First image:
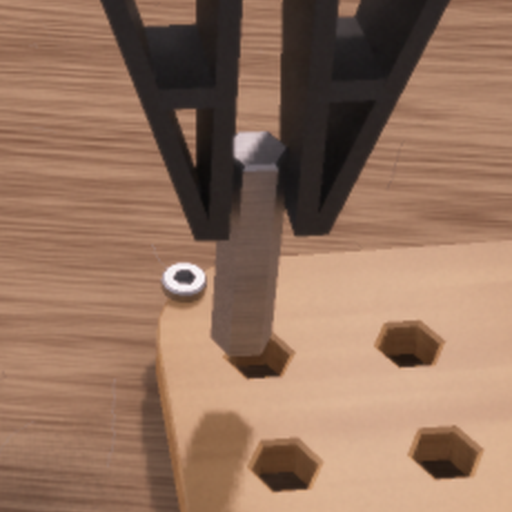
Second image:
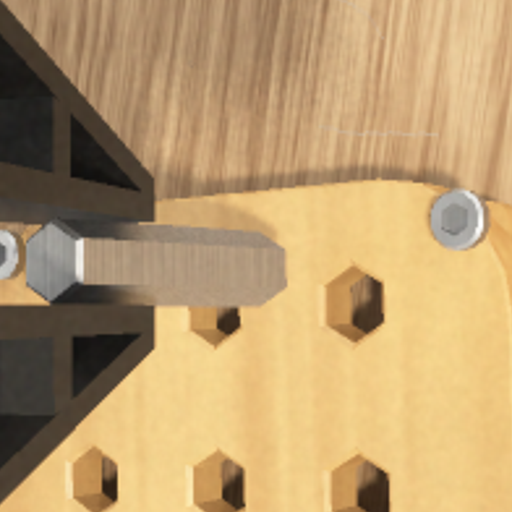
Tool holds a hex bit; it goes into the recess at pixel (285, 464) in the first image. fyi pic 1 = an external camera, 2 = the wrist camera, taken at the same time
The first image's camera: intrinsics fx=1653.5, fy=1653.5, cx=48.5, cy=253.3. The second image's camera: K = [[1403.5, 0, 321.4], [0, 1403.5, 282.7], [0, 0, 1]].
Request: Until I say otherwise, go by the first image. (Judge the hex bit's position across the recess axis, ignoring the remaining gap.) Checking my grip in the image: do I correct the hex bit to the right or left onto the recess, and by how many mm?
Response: Right, 7.6 mm

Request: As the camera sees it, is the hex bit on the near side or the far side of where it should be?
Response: the far side

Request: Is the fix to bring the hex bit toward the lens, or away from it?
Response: Toward the lens, 13.3 mm.
